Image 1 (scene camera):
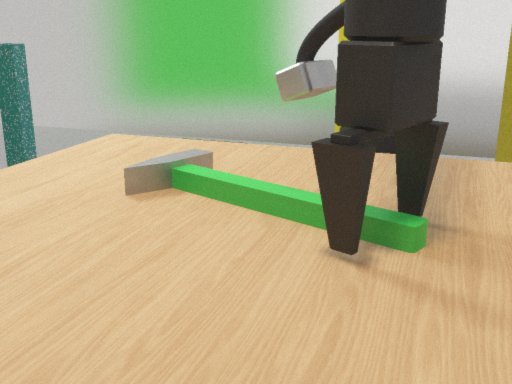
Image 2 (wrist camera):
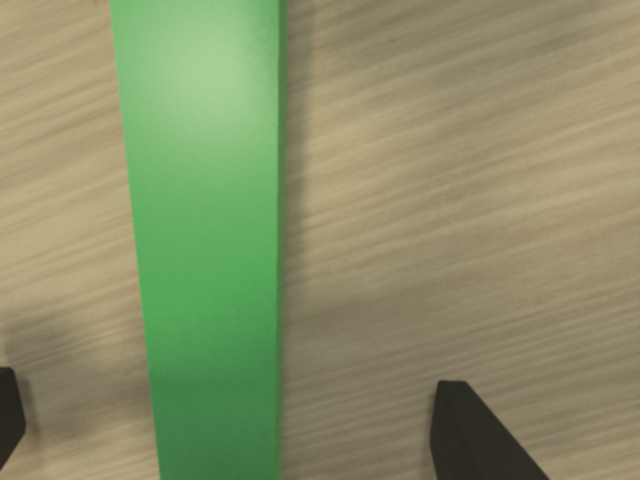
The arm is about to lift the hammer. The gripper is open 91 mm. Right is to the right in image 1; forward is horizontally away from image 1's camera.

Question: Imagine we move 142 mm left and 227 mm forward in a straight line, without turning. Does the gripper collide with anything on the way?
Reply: Yes
